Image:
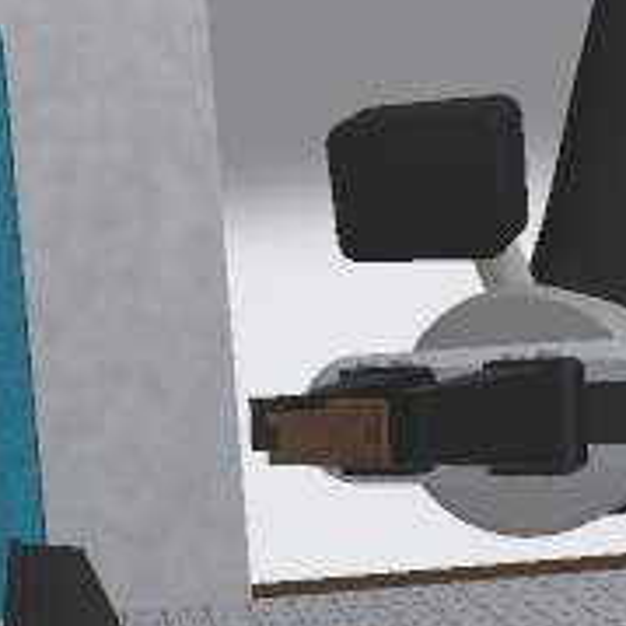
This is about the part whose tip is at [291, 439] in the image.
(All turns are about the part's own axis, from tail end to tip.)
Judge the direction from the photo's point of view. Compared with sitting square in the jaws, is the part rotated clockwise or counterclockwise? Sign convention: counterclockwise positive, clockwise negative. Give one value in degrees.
-1
